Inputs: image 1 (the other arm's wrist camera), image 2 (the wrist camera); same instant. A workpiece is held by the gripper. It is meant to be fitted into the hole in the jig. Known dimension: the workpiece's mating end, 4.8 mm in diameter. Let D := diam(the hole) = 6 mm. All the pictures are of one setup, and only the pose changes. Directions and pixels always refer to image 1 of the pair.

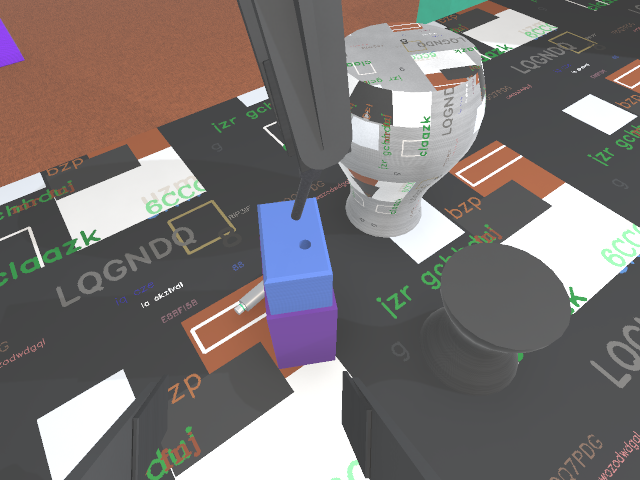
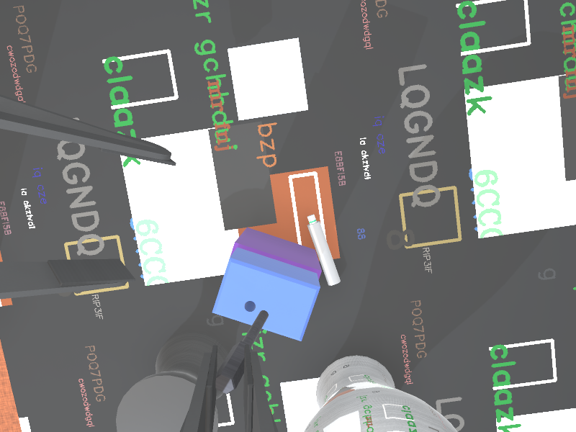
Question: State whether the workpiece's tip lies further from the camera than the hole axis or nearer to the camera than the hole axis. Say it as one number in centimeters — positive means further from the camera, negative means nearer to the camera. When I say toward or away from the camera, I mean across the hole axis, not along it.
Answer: 0.8

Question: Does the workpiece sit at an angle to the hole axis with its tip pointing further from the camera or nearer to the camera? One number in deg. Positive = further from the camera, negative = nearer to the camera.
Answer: 8
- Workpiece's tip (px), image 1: [295, 216]
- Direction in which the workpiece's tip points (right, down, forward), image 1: [-0.22, 0.51, 0.83]

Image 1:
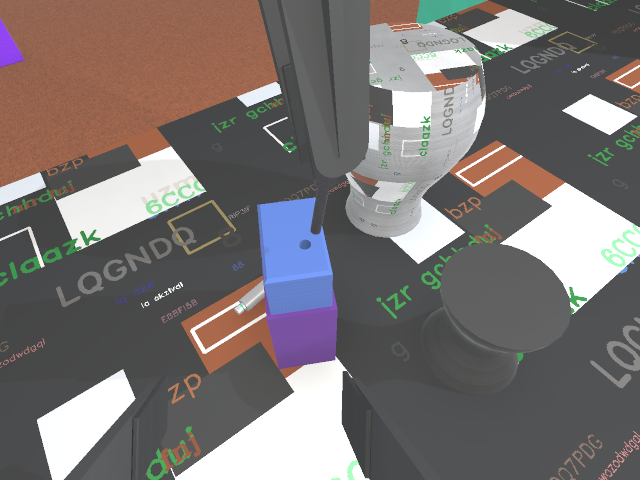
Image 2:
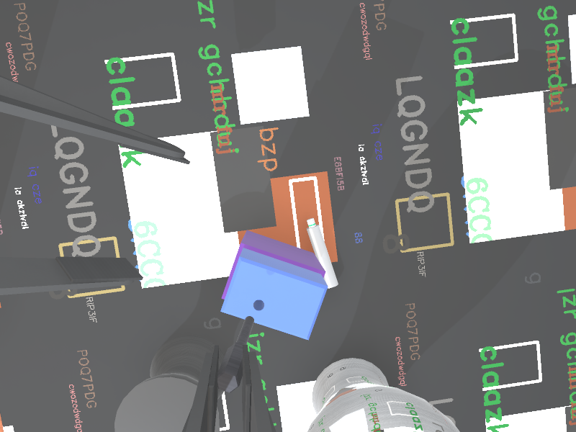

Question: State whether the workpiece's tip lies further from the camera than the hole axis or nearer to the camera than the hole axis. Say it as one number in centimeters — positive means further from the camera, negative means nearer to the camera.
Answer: -0.2

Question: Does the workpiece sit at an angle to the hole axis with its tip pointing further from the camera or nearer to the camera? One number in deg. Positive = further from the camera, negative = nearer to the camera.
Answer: 3
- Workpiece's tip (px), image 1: [315, 230]
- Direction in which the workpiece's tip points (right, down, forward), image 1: [-0.11, 0.58, 0.80]
